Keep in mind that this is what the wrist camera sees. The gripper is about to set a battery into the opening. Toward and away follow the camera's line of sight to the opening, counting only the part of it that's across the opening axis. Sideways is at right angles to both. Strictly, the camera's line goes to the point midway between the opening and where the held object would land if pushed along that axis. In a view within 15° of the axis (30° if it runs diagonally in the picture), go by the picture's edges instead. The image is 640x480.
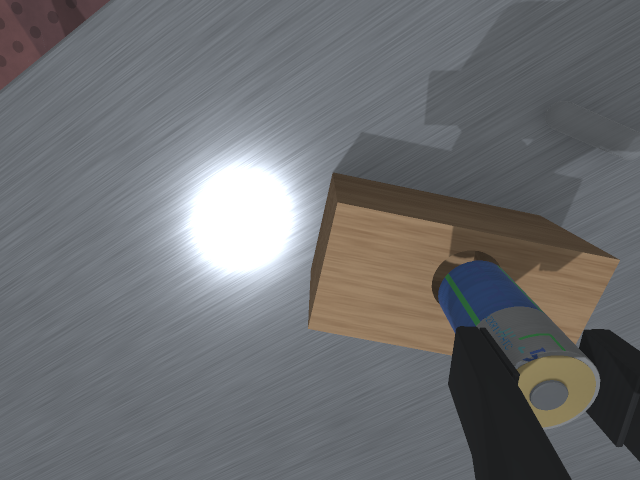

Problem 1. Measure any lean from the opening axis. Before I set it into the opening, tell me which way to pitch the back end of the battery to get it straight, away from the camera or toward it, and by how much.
Toward the camera by 2°
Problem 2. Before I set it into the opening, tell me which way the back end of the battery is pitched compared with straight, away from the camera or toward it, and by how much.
Away from the camera by 2°
